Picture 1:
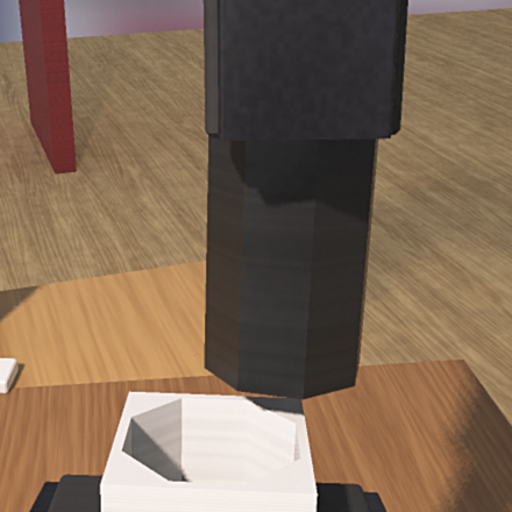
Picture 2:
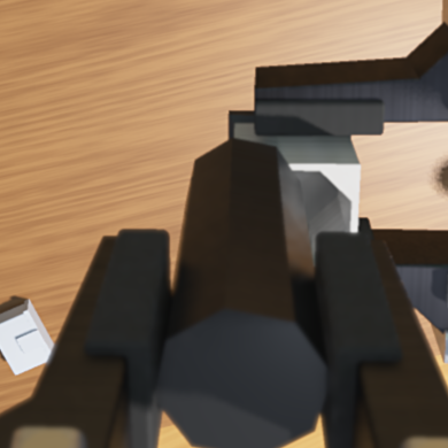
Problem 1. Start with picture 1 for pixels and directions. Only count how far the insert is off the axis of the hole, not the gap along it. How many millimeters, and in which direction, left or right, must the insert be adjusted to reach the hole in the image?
9 mm, left
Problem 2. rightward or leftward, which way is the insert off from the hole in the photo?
rightward
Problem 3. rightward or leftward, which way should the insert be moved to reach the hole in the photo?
leftward
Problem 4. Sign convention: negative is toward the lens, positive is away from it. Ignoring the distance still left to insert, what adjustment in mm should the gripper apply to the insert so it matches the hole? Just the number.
-11
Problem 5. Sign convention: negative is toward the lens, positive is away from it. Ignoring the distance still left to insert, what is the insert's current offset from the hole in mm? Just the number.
11
